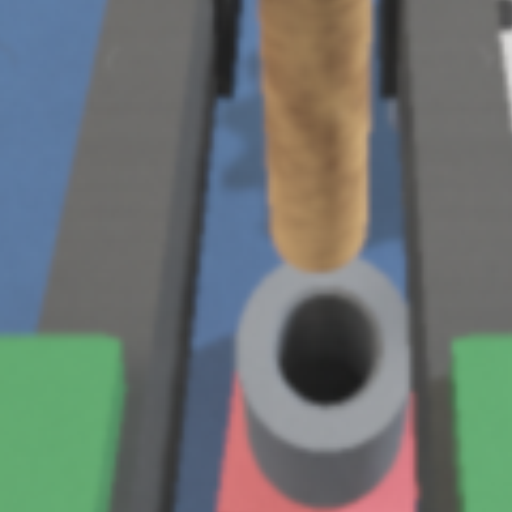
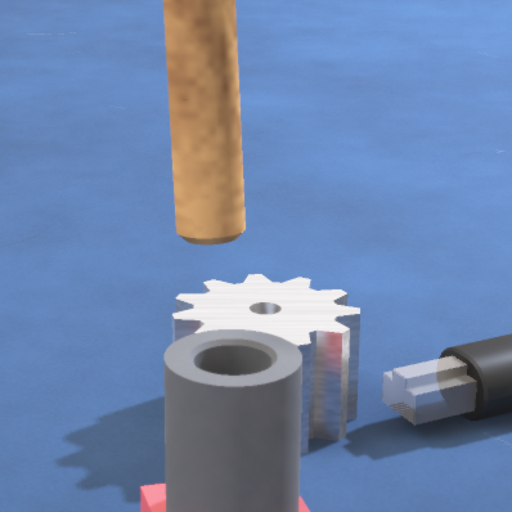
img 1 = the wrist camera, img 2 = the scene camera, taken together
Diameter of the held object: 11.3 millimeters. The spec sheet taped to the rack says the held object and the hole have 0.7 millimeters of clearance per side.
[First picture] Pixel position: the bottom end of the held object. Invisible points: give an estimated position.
x=318, y=231
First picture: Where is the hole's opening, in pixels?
x=326, y=346
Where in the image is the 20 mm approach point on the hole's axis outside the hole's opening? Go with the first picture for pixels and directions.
x=326, y=290
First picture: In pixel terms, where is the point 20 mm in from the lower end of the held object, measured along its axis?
x=317, y=142
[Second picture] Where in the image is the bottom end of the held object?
x=211, y=238
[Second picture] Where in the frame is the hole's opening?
x=232, y=356
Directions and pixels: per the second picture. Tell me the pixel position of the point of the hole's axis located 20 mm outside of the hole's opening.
x=233, y=240
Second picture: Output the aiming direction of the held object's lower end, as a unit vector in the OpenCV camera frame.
[0.06, 0.97, 0.25]
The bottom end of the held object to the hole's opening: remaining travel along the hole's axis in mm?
18.1 mm
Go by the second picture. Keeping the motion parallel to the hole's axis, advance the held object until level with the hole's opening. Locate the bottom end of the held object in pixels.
x=211, y=340
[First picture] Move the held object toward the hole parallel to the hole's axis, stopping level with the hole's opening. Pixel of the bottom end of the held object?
x=318, y=284
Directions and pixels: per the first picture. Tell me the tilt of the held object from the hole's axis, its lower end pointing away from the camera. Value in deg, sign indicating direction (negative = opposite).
-6.6
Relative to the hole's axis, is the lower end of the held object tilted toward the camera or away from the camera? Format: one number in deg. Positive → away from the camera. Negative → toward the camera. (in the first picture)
-6.6
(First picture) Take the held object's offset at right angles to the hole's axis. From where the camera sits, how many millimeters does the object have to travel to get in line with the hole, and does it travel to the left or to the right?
1.0 mm, to the right
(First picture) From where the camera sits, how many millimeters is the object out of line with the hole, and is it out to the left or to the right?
1.0 mm, to the left
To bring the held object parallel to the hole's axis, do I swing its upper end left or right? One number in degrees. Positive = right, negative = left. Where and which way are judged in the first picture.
0.5
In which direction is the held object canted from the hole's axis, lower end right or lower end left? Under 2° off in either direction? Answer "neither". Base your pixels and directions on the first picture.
neither
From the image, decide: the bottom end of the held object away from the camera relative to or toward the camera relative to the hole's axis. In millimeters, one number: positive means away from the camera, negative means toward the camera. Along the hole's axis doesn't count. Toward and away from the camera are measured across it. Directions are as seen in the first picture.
7.2
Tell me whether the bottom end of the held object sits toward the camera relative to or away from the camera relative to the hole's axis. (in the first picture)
Away
